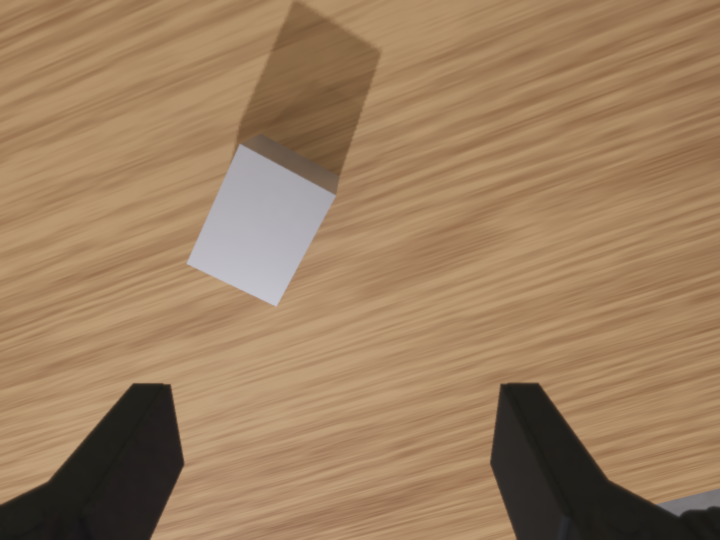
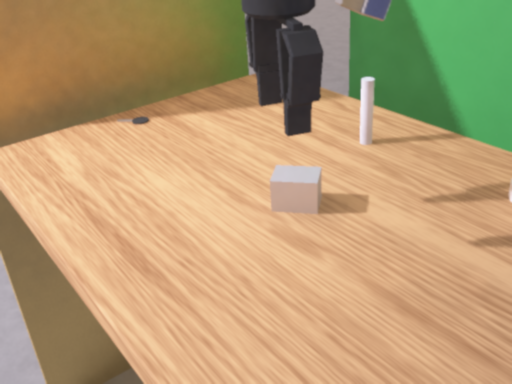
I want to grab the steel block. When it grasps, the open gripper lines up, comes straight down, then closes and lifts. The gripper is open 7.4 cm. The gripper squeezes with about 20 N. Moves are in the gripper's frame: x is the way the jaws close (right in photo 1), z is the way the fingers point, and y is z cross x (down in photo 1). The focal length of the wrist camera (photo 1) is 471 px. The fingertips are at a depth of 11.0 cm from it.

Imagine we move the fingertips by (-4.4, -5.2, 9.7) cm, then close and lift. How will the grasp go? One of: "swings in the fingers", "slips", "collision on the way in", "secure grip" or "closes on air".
slips

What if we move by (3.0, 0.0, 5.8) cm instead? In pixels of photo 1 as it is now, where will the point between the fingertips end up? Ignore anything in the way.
(428, 312)

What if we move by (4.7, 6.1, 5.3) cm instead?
(466, 459)
